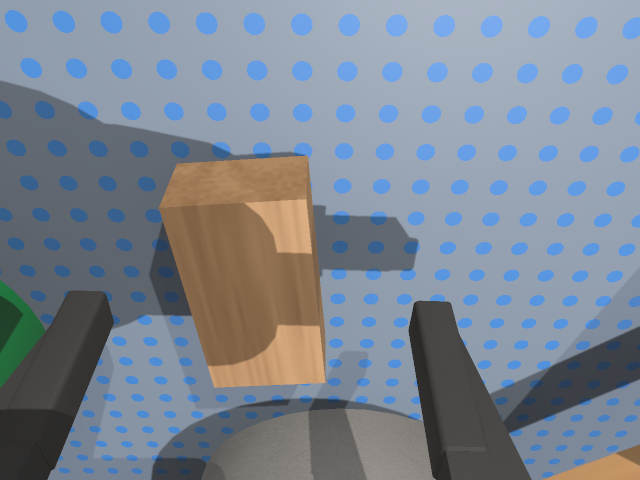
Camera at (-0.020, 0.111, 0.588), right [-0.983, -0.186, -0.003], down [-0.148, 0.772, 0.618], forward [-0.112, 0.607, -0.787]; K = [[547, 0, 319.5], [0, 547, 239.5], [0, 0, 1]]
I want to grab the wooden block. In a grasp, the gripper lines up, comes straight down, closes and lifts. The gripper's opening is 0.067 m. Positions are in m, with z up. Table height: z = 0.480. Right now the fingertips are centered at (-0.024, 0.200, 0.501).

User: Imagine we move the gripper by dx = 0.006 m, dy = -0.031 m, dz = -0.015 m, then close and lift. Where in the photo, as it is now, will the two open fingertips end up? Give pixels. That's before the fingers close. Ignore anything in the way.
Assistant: (96, 149) and (414, 160)

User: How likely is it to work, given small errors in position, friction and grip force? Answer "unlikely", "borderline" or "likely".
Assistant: borderline
